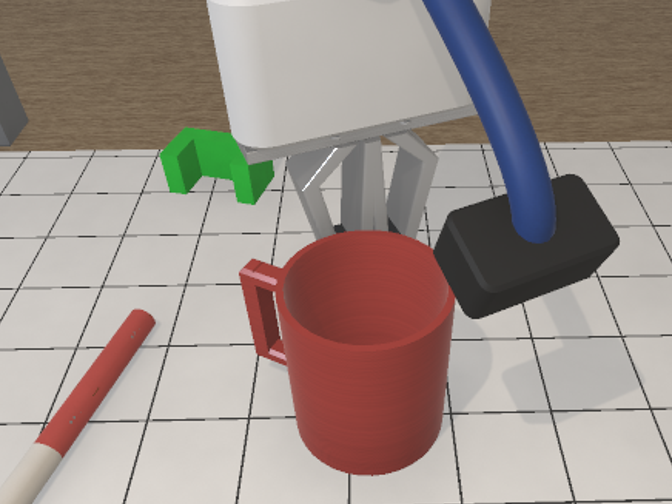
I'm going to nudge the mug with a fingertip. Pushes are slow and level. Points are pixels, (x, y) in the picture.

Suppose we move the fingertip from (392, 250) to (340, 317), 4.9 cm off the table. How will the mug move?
It slides, and turns counterclockwise by about 30° (seen from above).
